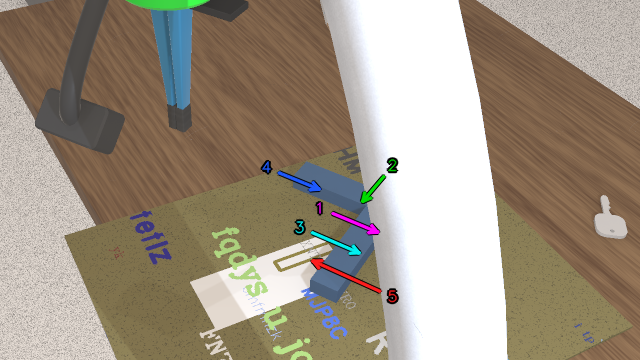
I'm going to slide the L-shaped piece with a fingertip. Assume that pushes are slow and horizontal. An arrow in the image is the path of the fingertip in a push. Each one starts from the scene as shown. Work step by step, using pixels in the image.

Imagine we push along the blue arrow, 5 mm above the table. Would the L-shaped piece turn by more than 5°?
Center of mass: (349, 221)
Path: (279, 172) to (319, 189)
Looking along the push, its line passes 26 mm left of the center of mass.
Pushing on the left turns it clockwise.
Answer: Yes.

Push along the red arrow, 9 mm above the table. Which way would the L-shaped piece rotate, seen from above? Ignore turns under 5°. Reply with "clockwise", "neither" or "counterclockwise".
Center of mass: (349, 221)
Path: (379, 291) to (313, 261)
Looking along the push, its line passes 59 mm left of the center of mass.
Pushing on the left turns it clockwise.
Answer: clockwise
